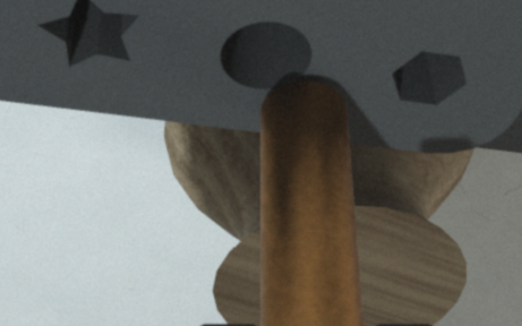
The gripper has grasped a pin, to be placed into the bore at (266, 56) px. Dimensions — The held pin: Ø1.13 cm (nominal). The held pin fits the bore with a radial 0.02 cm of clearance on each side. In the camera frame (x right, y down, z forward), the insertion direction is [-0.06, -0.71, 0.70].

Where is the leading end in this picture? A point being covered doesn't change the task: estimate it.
[303, 105]
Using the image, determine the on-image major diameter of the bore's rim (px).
91 px
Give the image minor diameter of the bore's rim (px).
67 px
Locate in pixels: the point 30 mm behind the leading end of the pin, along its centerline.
[310, 295]
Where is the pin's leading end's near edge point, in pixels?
[301, 81]
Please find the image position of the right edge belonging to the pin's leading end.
[338, 104]
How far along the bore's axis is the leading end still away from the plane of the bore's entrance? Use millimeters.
1 mm
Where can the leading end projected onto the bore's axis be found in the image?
[266, 61]
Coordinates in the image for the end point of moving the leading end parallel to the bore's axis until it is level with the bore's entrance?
[303, 100]
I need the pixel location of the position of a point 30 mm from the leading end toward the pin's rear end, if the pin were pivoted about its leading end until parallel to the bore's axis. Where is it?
[323, 295]
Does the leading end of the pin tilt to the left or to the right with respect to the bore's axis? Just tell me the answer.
right
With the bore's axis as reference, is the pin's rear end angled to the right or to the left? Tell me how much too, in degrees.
left, 3°
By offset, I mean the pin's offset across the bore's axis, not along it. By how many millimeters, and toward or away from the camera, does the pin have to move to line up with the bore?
9 mm toward the camera.
